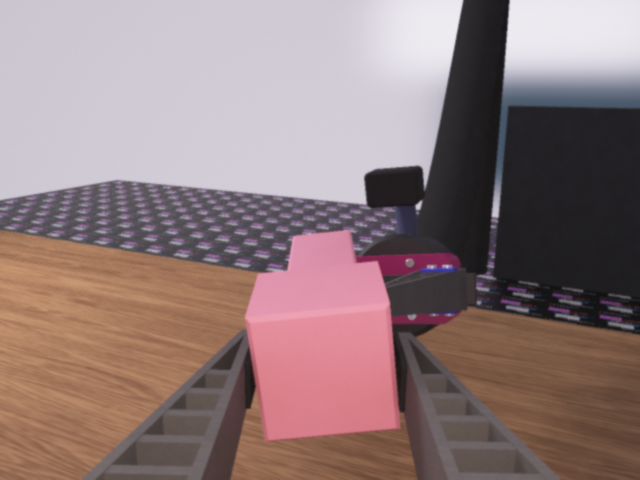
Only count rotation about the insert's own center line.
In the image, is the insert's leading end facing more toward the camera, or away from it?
away
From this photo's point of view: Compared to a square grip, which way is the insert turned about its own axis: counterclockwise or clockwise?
counterclockwise
